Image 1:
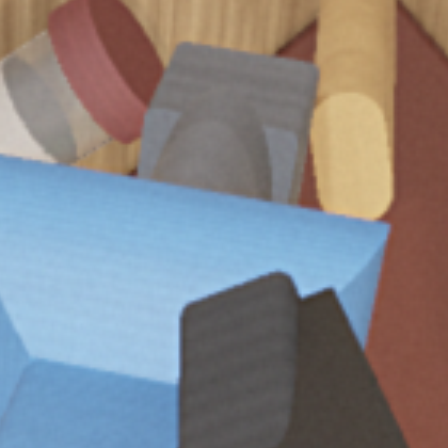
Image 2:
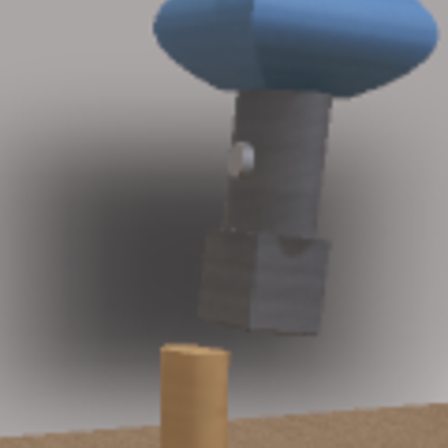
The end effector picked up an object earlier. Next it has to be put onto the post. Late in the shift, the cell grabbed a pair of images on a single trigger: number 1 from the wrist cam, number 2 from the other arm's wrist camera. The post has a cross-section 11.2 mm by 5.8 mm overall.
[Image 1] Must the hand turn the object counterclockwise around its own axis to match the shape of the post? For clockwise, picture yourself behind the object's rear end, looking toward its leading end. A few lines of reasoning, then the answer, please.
Across its leading end, its midline runs from (163, 139) to (304, 164)
Matched to the post, that would run from (163, 159) to (305, 145)
So it's rolled about 17° clockwise
So: yes
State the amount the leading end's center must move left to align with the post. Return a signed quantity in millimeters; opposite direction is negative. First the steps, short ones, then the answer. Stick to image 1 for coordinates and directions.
Leading end at (233, 152), post at (351, 159)
Gap along the axis ≈ 2.8 mm
Pushed straight on, it lands at (235, 136)
Its miss has a component of 117.2 px left
Scale that way ≈ 12.77 px/mm
Offset = 117.2 / 12.77 = 9.2 mm
So: -9.2
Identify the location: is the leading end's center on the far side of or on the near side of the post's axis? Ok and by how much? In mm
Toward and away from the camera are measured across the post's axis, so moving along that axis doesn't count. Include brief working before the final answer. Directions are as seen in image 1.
Image 1: leading end at (233, 152), post at (351, 159)
Image 2: leading end at (256, 327), post at (194, 349)
Let g be the gap along the axis, d the offset away from image 1's camera, and s the offset to the right in image 1
s ≈ -9.2 mm
In image 1 it looks -0.5 mm out along the axis: 0.42 g + 0.9 d + 0.05 s = -0.5
In image 2 it looks 3.2 mm out along the axis: 0.99 g + 0.11 d - 0.06 s = 3.2
Solving: g = 2.8 mm, d = -1.4 mm
So: near side, 1.4 mm
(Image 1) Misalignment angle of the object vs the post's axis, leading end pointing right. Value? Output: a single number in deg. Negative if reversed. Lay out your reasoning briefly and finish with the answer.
Leading end at (233, 152)
30 mm back along its center line: (166, 334)
If it were straight, that would be at (207, 342)
The difference has a component of 41.9 px left
At about 14.7 px/mm, that's 41.9 / 14.7 = 2.9 mm
Its rear end leans asin(2.9 / 30) = 6° that way, so its leading end points right
So: 6
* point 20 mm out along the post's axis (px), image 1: (345, 280)
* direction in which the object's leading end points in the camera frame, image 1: [0.23, -0.60, 0.76]
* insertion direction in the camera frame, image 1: [0.14, -0.62, 0.77]
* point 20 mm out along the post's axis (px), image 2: (197, 201)
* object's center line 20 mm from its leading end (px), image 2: (273, 180)
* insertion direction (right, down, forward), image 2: [0.00, 0.97, 0.25]
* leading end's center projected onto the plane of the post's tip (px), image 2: (256, 347)
